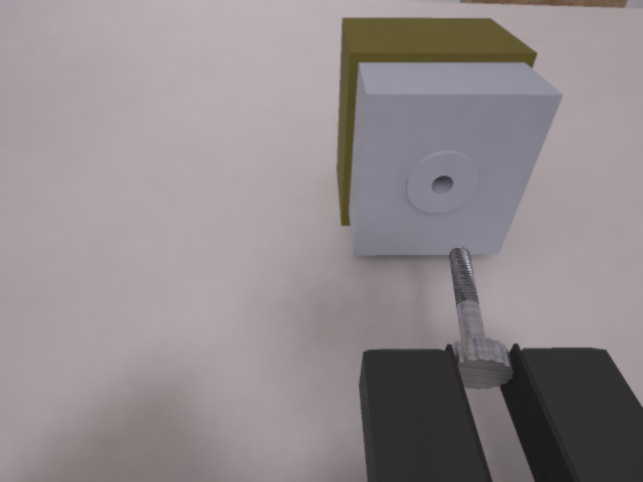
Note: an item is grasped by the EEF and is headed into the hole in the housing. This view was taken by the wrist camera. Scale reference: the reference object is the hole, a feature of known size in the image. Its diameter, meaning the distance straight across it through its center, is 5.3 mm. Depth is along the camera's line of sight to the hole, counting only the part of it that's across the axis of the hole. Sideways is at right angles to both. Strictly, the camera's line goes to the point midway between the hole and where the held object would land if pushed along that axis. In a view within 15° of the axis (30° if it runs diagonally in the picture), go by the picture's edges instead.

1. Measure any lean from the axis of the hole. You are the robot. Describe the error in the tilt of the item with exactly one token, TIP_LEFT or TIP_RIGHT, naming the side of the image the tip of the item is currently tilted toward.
TIP_RIGHT
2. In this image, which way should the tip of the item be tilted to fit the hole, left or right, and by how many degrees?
Left, 8 degrees
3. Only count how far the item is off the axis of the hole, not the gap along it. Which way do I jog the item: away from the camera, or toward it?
away
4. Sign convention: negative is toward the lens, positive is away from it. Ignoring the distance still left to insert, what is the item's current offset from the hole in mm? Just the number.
-1.3
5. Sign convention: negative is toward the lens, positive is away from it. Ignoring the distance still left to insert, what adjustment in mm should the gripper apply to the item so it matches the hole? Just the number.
1.3
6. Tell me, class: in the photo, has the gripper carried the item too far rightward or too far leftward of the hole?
It has carried it too far leftward.
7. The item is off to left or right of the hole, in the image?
Left
